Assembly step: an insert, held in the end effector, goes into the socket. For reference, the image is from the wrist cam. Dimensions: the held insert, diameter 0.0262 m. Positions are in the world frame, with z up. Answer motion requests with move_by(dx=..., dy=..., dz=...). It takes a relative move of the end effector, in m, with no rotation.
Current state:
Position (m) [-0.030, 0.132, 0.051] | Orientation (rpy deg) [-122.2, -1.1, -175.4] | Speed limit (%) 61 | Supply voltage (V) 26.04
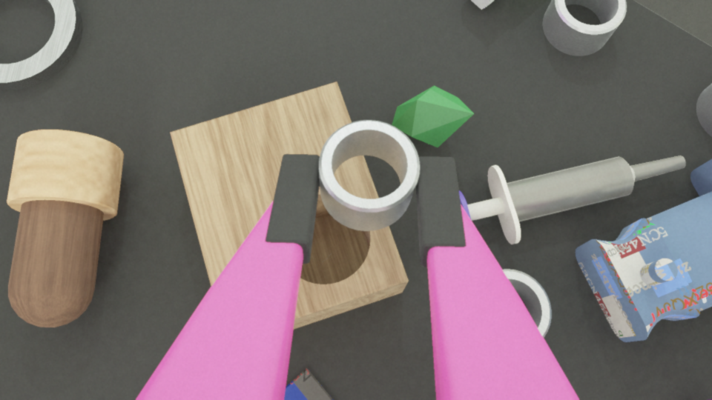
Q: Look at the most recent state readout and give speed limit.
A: 61%
